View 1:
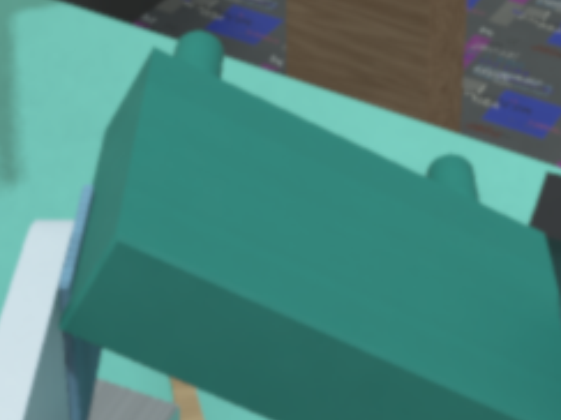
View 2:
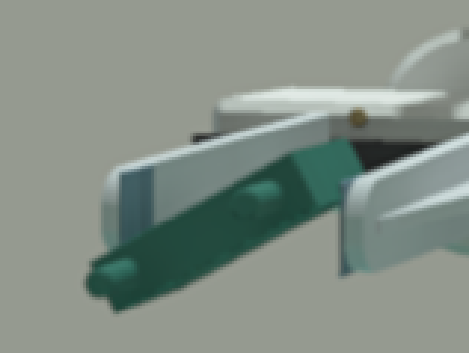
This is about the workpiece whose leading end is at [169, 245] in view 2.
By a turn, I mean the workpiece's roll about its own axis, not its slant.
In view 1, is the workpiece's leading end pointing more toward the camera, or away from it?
Away
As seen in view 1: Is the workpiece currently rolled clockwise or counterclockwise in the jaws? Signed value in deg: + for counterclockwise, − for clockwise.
-29
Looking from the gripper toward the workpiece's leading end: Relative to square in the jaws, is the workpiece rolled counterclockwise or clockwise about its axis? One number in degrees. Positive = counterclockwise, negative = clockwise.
-29
